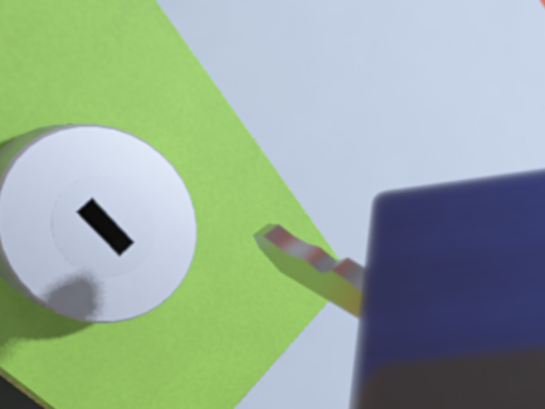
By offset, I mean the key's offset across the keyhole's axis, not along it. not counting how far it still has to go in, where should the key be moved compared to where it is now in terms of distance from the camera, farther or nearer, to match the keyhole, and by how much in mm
nearer, 12.5 mm
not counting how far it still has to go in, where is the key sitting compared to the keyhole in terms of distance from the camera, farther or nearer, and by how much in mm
farther, 12.5 mm
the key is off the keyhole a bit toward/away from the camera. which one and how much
away, 12.5 mm
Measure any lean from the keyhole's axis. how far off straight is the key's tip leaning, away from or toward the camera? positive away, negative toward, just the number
-8°
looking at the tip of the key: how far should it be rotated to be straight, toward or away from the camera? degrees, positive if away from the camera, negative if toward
+8°
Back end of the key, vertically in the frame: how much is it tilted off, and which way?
13°, down
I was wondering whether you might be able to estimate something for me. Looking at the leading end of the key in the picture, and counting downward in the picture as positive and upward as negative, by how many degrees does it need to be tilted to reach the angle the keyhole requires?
+13°
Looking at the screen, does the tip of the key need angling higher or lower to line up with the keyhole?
Lower
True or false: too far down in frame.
False
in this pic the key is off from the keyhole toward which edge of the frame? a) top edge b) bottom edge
a
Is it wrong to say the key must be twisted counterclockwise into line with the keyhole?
No
